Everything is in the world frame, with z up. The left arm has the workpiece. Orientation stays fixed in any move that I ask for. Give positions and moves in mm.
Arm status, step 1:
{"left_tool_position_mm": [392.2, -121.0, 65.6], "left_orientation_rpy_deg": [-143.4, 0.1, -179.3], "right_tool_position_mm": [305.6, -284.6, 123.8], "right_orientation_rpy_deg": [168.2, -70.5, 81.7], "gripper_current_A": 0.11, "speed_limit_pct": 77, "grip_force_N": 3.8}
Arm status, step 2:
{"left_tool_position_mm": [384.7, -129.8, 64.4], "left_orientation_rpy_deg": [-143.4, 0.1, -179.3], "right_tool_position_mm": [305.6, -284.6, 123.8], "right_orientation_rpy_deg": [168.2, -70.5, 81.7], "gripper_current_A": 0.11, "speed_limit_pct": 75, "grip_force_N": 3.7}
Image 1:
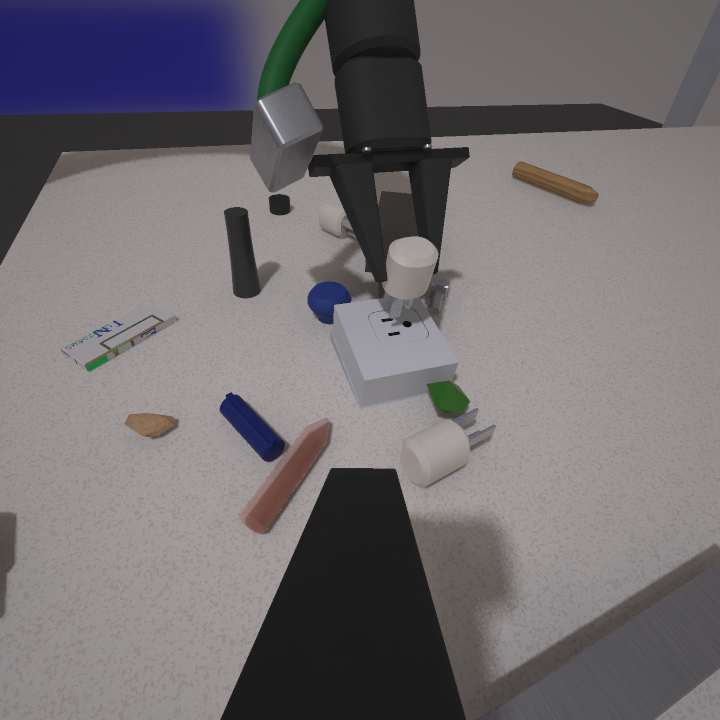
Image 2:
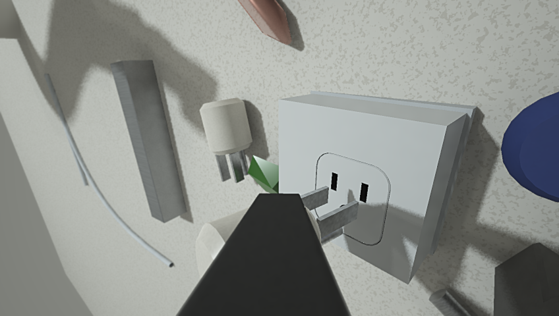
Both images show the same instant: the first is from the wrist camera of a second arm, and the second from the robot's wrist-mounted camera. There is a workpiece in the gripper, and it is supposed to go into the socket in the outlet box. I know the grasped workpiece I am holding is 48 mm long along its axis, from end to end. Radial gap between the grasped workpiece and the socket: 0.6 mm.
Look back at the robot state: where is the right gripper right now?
[305.6, -284.6, 123.8]
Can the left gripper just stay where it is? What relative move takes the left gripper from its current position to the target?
[0.0, 0.0, 0.0]
